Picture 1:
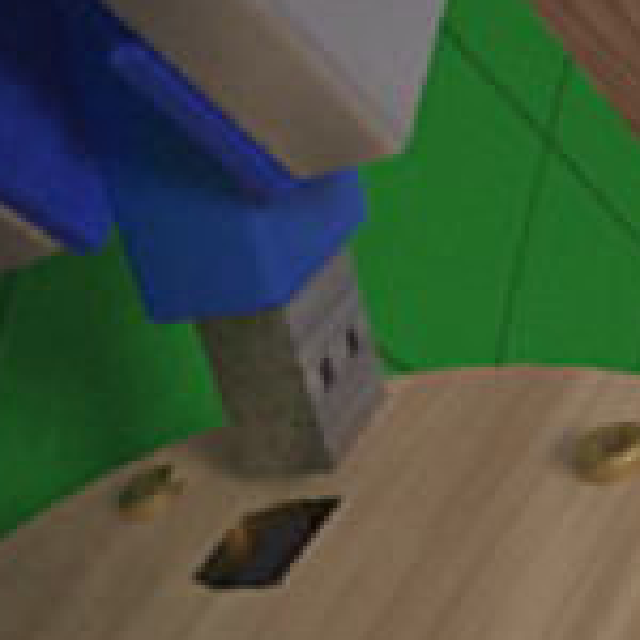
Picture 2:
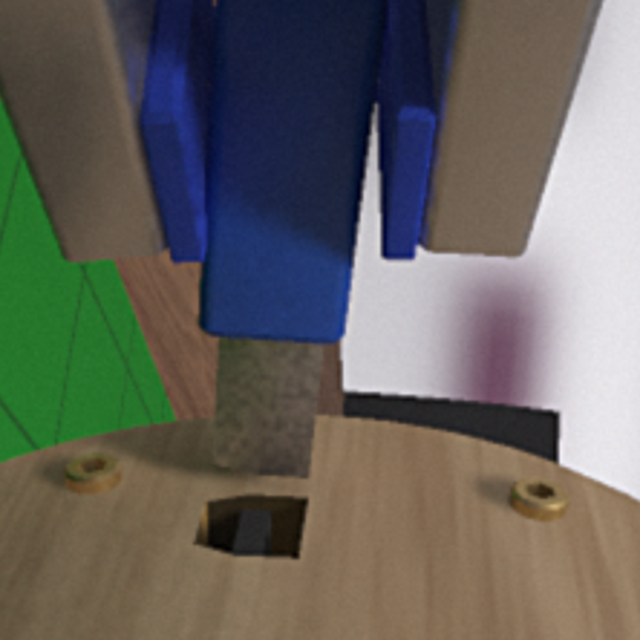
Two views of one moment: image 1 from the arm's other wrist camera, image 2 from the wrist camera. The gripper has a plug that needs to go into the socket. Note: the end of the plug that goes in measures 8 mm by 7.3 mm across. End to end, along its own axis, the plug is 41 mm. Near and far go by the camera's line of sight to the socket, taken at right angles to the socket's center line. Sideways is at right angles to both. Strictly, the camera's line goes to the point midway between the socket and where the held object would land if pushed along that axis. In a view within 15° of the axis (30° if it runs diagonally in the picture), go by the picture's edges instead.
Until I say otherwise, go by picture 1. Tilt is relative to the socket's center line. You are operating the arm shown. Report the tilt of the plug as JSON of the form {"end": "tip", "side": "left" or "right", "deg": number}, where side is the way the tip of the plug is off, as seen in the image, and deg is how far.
{"end": "tip", "side": "left", "deg": 2.9}

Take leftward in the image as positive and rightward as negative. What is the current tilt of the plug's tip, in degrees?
2.9°

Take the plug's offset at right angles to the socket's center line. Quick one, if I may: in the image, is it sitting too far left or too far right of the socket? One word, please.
right

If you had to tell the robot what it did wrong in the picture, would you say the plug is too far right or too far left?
I'd say it's too far right.

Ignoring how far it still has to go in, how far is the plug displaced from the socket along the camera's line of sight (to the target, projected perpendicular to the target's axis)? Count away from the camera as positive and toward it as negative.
+5.8 mm

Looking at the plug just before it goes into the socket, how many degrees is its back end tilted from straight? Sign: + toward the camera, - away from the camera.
+2.8°

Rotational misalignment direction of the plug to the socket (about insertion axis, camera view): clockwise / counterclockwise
counterclockwise
